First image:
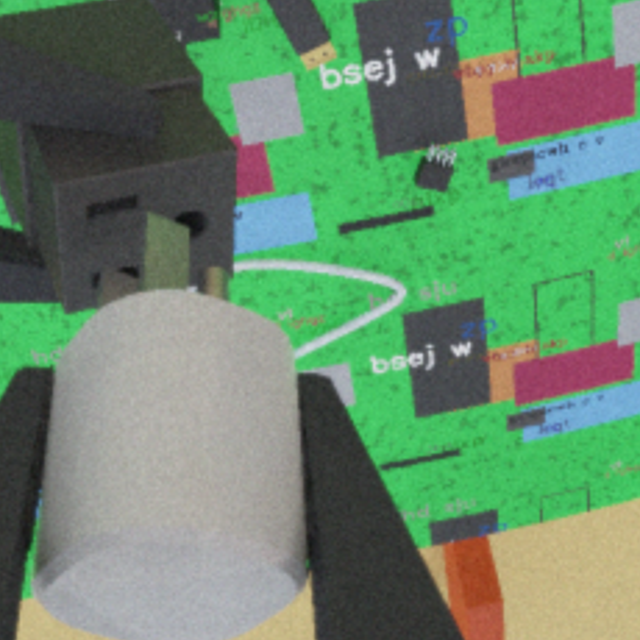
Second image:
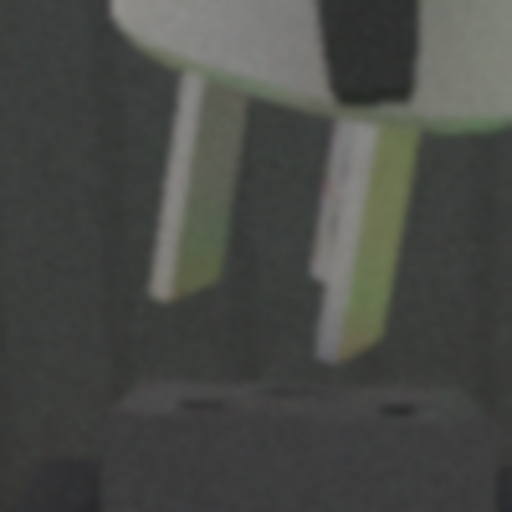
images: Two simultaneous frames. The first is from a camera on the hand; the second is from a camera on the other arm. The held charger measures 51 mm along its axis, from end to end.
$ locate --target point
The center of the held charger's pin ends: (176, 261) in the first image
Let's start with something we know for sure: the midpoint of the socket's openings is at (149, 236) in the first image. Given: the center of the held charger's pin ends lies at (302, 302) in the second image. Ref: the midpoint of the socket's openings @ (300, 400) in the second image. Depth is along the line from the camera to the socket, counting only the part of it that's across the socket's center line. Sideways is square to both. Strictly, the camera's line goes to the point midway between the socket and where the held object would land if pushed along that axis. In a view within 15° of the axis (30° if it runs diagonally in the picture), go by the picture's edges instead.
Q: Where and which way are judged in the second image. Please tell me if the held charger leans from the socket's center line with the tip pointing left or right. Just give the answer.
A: Left
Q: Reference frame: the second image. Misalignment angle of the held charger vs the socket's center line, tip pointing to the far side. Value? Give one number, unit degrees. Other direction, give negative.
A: 19.8
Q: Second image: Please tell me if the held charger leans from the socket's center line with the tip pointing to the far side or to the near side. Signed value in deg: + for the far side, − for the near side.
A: 19.8
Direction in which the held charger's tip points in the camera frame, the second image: [-0.16, 0.98, 0.13]
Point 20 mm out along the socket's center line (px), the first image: (196, 326)
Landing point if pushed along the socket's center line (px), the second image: (300, 398)
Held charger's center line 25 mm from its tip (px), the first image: (172, 409)
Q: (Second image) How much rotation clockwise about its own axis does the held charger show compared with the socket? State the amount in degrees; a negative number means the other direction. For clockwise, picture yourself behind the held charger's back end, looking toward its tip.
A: 28.0
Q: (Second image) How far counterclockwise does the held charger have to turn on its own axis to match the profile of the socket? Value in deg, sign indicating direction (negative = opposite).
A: 28.0
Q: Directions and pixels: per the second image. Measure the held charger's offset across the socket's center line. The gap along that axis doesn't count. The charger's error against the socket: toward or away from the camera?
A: Away
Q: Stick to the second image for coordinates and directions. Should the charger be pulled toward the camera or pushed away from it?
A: pulled
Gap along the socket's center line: 6.6 mm
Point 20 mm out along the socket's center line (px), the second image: (306, 107)
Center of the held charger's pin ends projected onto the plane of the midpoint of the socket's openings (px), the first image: (161, 233)
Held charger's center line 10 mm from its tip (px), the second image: (326, 166)
